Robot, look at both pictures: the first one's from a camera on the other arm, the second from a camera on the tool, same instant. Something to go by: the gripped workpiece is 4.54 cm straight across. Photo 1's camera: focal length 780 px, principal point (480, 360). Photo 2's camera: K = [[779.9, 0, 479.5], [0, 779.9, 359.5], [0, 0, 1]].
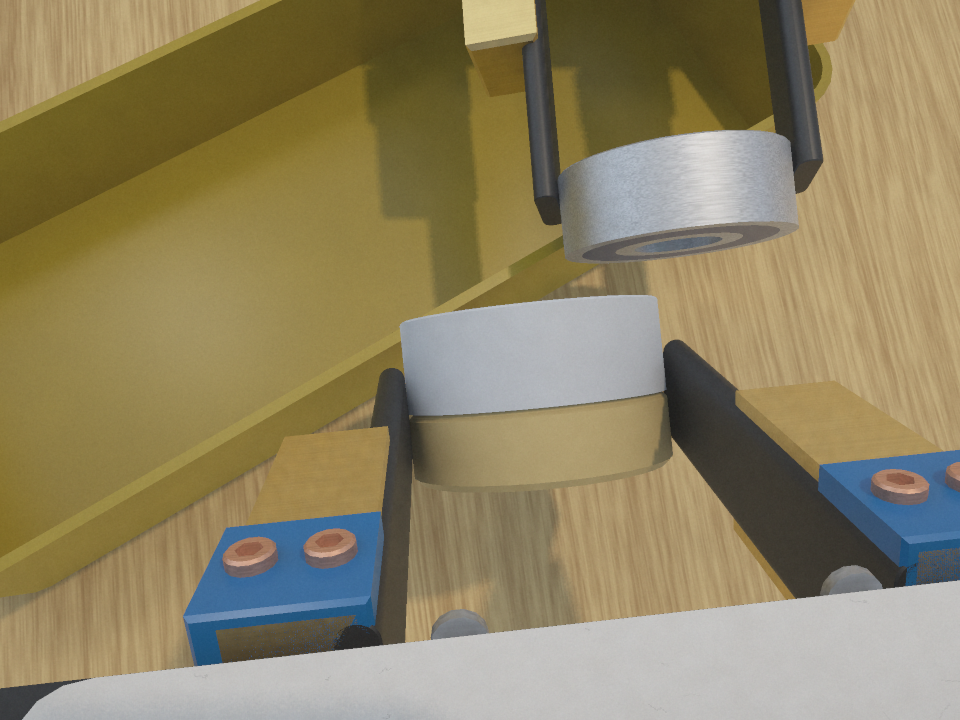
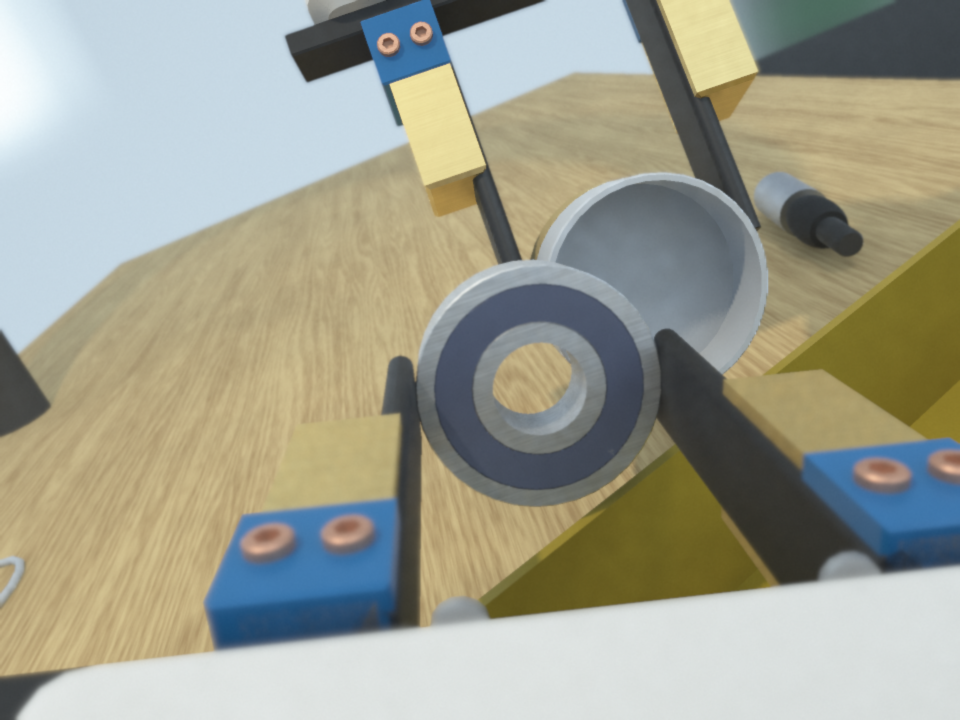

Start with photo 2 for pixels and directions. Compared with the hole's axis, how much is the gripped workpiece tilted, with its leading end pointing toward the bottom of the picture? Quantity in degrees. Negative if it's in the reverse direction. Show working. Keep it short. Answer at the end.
Leading end at (529, 372)
10 mm back along its center line: (535, 382)
If it were straight, that would be at (535, 382)
The difference has a component of 0.0 px toward the top of the picture
At about 5.16 px/mm, that's 0.0 / 5.16 = 0.0 mm
Its back end leans asin(0.0 / 10) = 0° that way
Final answer: 0

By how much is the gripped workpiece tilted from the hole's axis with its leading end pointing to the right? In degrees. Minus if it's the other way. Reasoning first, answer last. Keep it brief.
Leading end at (529, 372)
10 mm back along its center line: (535, 382)
If it were straight, that would be at (535, 382)
The difference has a component of 0.0 px to the left
At about 5.24 px/mm, that's 0.0 / 5.24 = 0.0 mm
Its back end leans asin(0.0 / 10) = 0° that way
Final answer: 0

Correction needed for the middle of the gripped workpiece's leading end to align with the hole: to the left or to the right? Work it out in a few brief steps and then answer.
Leading end at (529, 372), hole at (657, 289)
Gap along the axis ≈ 10.8 mm
Pushed straight in, it lands at (523, 362)
Its miss has a component of 132.0 px to the left
Scale that way ≈ 4.6 px/mm
Offset = 132.0 / 4.6 = 28.7 mm
Final answer: right

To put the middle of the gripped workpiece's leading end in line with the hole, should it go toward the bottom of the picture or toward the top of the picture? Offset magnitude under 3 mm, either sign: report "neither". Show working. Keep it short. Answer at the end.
Leading end at (529, 372), hole at (657, 289)
Gap along the axis ≈ 10.8 mm
Pushed straight in, it lands at (523, 362)
Its miss has a component of 72.3 px toward the bottom of the picture
Scale that way ≈ 4.61 px/mm
Offset = 72.3 / 4.61 = 15.7 mm
Final answer: up

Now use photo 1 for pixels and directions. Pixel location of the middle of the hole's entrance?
(527, 311)

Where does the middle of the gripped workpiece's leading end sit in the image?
(678, 244)

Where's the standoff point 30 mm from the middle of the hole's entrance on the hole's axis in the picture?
(511, 156)

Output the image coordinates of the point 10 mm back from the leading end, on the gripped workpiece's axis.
(672, 195)

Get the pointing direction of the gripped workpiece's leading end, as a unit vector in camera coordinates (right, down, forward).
[0.10, 1.00, -0.01]

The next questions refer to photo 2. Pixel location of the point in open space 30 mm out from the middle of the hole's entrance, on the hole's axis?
(704, 304)

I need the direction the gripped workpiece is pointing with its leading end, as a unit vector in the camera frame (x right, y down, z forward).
[-0.06, -0.18, 0.98]

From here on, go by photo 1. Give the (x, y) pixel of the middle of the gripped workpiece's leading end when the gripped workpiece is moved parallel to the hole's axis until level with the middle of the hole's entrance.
(683, 298)

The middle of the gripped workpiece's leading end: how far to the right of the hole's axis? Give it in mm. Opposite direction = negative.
30.4

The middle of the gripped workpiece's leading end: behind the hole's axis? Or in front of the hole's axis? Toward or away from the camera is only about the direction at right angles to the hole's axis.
behind

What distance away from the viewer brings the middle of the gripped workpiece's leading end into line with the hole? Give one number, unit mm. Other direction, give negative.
-12.1
